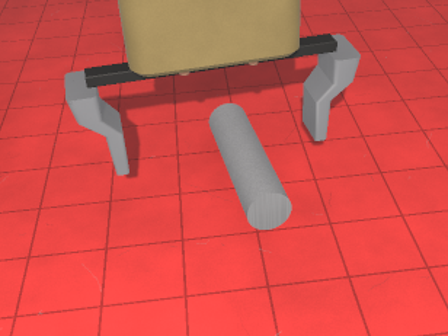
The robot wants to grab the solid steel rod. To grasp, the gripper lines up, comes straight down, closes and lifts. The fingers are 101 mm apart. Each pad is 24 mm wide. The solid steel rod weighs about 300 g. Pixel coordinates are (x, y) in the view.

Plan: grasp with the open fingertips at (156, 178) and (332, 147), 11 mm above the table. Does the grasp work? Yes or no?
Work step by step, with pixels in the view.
Way in: clear.
The fingers overlap it by 13 mm from their tips.
Width at the pads: 23 mm
Once gripped, the pads press on it head-on.
Weight: about 300 g
Center of mass: (246, 161), 0 mm horizontally from the middle of where it's gripped
The pads can hold that.
Answer: Yes
